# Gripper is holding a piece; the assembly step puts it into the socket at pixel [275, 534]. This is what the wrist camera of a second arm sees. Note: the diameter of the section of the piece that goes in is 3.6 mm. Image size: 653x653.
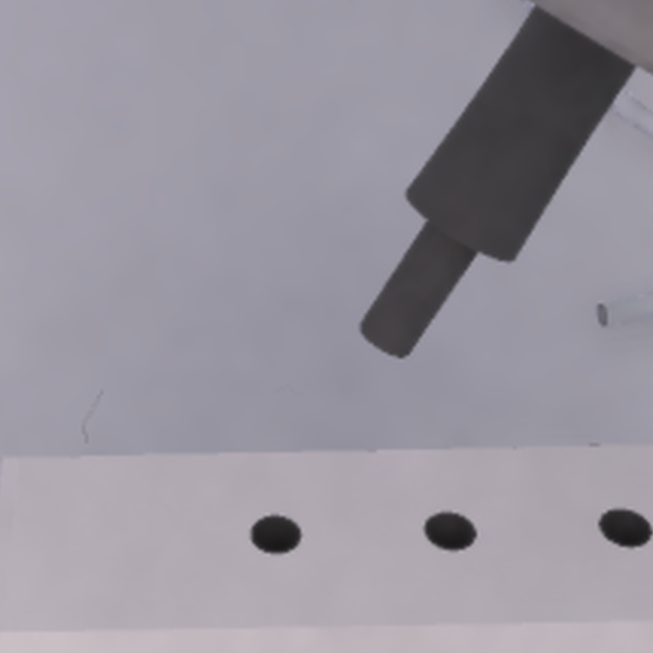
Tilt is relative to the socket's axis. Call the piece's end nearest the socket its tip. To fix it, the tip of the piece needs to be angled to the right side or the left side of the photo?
It needs to be angled to the right side.
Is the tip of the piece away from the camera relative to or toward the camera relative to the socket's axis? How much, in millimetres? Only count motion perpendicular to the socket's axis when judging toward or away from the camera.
toward, 2 mm
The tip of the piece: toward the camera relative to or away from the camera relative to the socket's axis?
toward
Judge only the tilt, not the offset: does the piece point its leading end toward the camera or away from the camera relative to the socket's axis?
toward
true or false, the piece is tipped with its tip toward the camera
true
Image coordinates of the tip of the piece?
[383, 341]
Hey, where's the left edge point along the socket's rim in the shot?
[250, 532]
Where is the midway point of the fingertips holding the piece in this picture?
[605, 26]
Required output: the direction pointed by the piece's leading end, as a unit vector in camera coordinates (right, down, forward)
[-0.46, 0.78, 0.44]
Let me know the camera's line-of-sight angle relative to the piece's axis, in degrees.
71 deg
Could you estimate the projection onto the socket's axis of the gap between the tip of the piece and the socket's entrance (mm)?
21 mm
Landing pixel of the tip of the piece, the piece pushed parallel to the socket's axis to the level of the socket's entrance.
[358, 562]
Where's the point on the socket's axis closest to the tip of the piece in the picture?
[285, 314]
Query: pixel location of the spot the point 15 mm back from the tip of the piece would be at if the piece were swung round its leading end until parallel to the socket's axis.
[405, 133]
